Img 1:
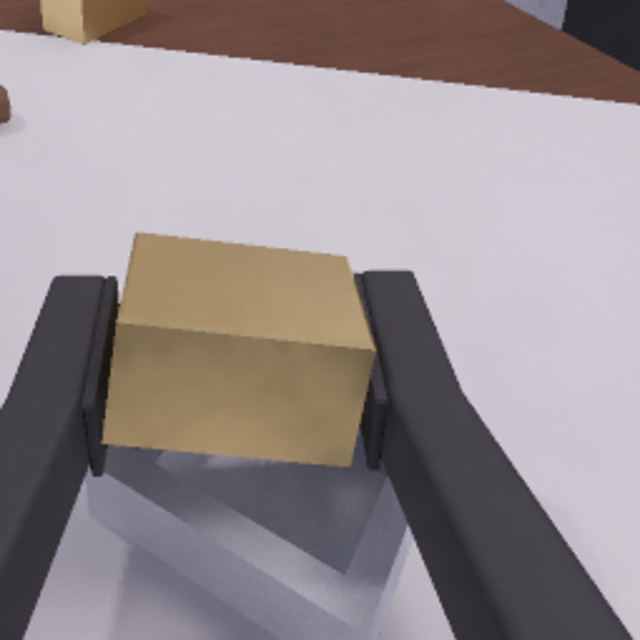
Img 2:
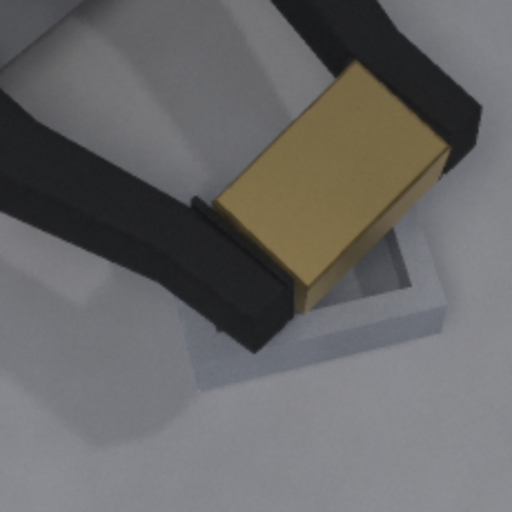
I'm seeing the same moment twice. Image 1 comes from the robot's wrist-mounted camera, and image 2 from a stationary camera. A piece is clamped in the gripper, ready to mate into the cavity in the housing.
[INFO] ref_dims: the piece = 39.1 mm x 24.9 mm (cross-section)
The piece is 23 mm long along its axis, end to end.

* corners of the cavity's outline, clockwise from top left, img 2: (185, 218), (375, 174), (412, 286), (217, 333)
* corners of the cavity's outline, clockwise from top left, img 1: (211, 344), (403, 437), (345, 575), (130, 448)
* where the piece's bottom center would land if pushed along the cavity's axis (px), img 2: (324, 229)
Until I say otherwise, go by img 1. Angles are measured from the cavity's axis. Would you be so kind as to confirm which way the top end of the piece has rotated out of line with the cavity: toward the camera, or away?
Away
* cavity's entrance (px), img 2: (298, 252)
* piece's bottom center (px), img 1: (225, 400)
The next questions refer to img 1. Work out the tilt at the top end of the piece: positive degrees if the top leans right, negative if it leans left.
+7°
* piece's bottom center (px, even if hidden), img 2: (326, 206)
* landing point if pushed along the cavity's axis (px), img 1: (225, 441)
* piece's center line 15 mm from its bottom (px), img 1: (238, 325)
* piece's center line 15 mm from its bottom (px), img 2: (329, 185)
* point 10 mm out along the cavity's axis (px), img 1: (269, 403)
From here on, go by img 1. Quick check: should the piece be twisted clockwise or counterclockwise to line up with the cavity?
clockwise
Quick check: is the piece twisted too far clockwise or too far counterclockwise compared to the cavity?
counterclockwise
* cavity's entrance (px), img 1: (268, 442)
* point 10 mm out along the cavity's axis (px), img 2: (298, 230)
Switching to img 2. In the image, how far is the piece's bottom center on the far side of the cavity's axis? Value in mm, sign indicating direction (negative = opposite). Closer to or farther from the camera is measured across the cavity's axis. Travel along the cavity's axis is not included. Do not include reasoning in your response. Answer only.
5.5
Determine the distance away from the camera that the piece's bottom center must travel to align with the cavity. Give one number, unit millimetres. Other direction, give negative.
-5.5
